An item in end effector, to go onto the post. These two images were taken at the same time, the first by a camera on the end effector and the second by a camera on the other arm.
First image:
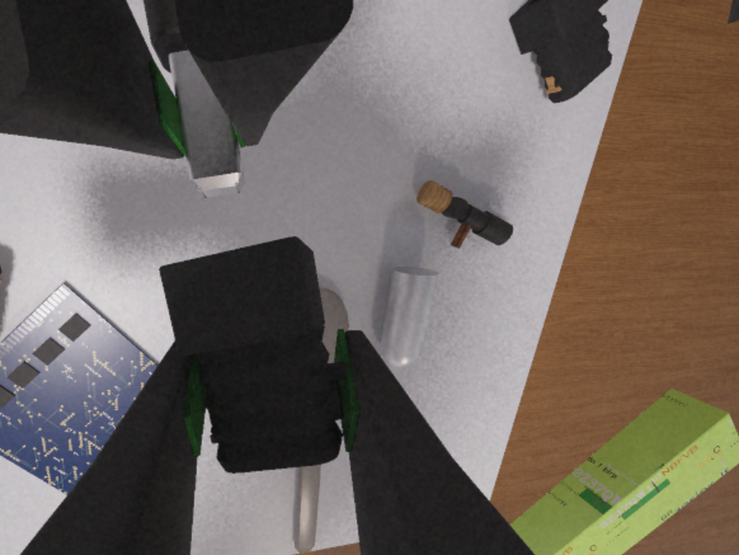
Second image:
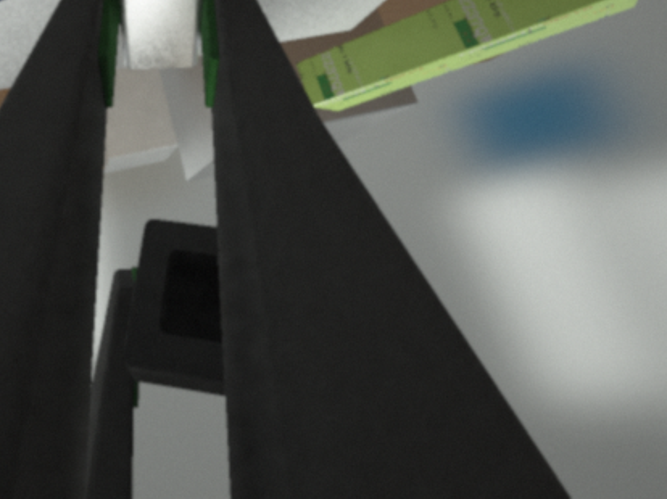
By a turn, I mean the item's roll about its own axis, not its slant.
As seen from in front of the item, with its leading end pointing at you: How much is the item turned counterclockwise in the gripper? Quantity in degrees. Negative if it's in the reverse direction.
-12
